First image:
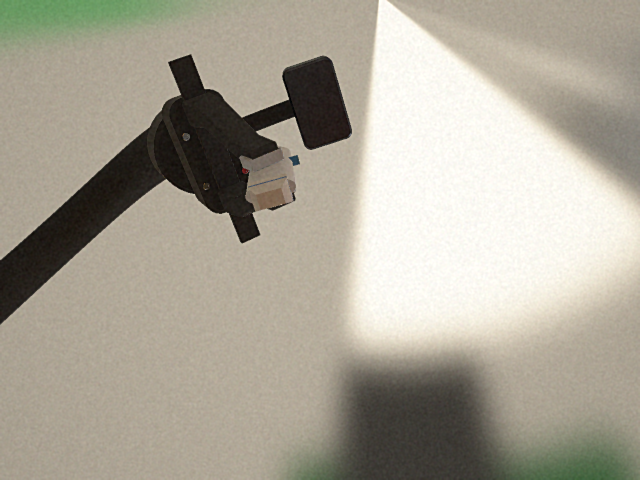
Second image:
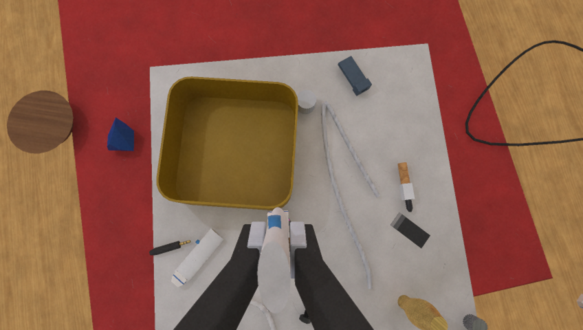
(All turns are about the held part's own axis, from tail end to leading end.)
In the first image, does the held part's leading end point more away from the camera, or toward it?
Toward

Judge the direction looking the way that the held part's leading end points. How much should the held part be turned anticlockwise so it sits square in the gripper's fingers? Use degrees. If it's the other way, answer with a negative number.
-2.9
